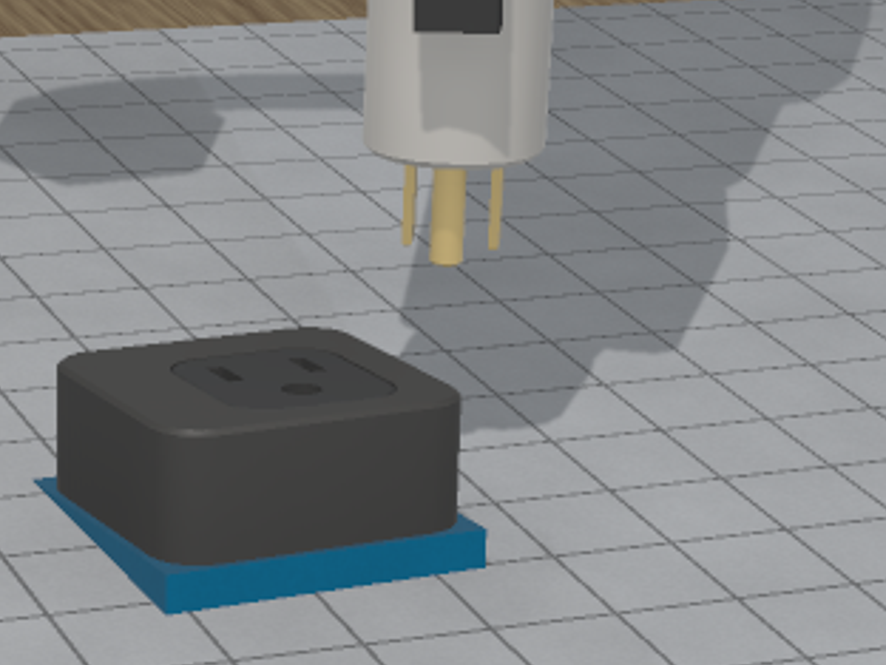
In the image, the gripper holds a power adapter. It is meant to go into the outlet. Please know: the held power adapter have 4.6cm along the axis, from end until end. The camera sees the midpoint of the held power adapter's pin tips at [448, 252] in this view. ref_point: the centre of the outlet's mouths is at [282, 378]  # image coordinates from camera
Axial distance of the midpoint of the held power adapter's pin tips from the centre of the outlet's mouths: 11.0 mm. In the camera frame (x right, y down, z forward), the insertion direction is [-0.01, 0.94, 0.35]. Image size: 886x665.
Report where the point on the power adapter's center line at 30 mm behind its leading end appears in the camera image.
[458, 48]

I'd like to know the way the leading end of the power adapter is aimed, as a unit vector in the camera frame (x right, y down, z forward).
[-0.02, 0.93, 0.38]

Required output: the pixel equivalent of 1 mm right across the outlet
7.2

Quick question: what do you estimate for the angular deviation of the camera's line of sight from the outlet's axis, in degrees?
74°

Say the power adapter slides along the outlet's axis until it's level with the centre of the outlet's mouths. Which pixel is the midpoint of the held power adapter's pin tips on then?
[445, 325]

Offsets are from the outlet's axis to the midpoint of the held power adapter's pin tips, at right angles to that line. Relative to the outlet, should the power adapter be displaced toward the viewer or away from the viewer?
Toward the viewer

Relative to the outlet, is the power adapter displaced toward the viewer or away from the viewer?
Away from the viewer

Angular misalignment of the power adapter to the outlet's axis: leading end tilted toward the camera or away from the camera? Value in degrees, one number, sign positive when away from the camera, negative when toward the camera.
+2

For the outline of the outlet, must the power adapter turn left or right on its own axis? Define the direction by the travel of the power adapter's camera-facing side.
Right

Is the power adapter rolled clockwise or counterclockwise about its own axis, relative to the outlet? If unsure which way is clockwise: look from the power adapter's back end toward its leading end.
Clockwise
